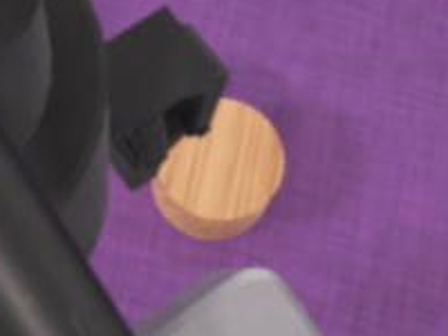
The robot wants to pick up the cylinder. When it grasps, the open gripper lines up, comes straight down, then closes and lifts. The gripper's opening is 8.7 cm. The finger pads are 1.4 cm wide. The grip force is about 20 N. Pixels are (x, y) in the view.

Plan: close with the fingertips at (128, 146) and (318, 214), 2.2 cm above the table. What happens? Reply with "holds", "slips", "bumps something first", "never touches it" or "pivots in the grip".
holds
